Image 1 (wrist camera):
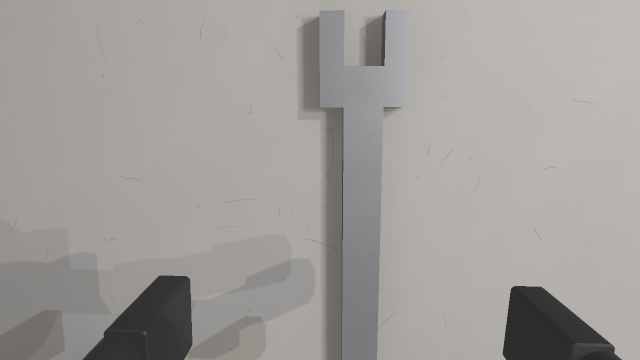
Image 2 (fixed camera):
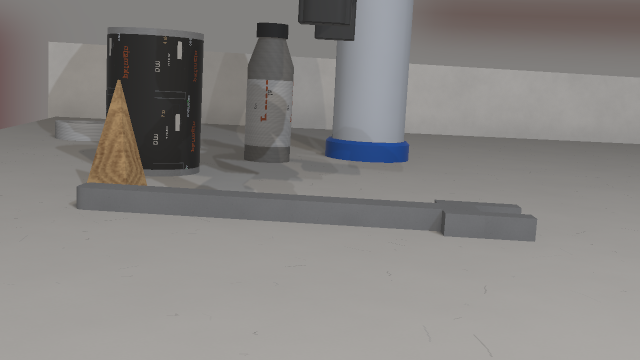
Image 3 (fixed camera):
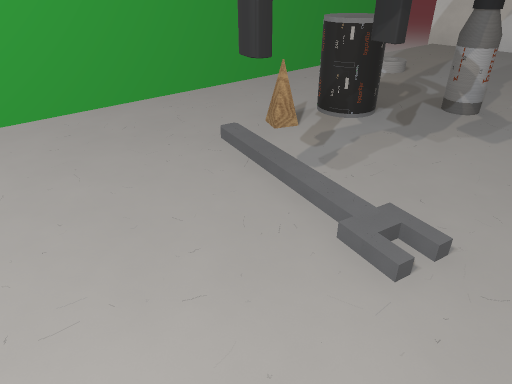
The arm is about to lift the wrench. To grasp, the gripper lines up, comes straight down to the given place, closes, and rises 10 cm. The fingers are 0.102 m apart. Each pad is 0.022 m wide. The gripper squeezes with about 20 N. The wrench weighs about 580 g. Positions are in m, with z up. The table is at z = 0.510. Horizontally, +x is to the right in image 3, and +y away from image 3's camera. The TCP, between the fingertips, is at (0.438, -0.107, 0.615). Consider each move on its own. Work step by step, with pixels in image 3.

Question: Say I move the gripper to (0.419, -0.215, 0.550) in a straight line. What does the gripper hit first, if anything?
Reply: Path of the gripper's tip: (327, 47) to (313, 211)
Height above the table: 0.105 m to 0.040 m
Nothing is in the way.
Answer: Nothing

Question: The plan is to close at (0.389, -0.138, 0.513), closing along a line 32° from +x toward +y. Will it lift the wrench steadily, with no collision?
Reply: Open fingertips: (194, 218) and (310, 180)
Their height above the table: 0.003 m
Way in: a finger hits the wrench at (302, 165).
Answer: No.

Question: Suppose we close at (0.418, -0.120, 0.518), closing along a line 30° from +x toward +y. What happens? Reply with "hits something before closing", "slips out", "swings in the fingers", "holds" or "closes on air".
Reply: Open fingertips: (236, 198) and (343, 166)
Their height above the table: 0.008 m
Way in: clear.
The fingers overlap it by 0.004 m from their tips.
Width at the pads: 0.020 m
Once gripped, the pads press on it head-on.
Weight: about 580 g
Center of mass: (304, 180), 0.000 m horizontally from the middle of where it's gripped
The pads can hold that.
Answer: holds
